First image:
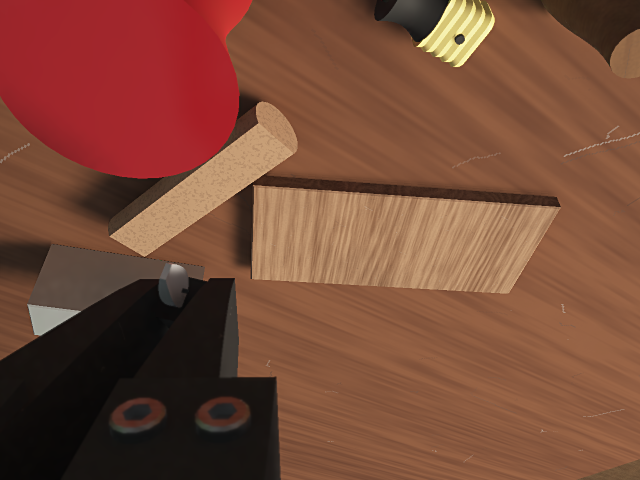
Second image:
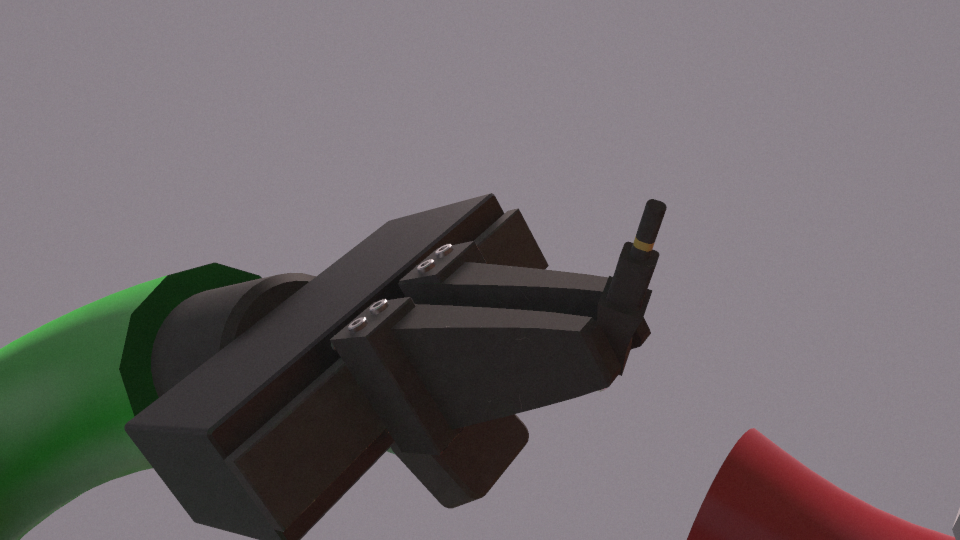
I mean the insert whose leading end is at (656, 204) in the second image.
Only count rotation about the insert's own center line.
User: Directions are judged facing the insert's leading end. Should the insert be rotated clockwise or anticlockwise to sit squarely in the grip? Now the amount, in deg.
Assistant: 15 degrees clockwise
